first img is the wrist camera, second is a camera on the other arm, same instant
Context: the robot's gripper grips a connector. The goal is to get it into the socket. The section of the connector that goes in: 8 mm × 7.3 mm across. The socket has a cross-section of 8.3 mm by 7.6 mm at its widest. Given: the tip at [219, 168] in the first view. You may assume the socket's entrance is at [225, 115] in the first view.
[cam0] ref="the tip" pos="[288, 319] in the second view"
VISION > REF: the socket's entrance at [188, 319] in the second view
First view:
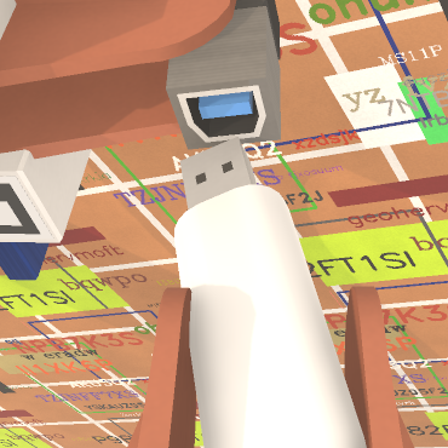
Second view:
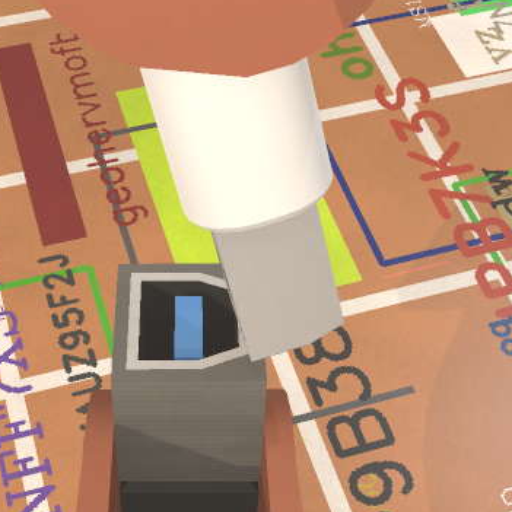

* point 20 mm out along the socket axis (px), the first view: [219, 250]
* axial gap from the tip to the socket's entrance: 2.3 mm
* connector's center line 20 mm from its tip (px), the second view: [224, 78]
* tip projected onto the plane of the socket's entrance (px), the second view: [286, 340]
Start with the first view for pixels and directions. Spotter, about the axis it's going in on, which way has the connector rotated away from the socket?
Counterclockwise
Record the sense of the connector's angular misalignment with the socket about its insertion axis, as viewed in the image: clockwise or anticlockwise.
anticlockwise
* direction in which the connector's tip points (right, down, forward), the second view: [0.25, 0.84, 0.48]
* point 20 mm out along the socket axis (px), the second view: [187, 113]
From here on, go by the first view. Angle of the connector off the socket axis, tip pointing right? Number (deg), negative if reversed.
-9
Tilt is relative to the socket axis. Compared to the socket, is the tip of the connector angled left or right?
Left.
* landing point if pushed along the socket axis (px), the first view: [220, 154]
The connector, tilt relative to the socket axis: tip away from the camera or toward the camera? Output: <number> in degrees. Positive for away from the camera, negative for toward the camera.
17
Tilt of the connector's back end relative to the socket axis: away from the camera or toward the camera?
toward
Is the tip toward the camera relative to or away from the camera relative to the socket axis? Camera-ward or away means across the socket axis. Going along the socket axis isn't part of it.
away
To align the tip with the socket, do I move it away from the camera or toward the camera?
toward
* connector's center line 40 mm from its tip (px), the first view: [276, 410]
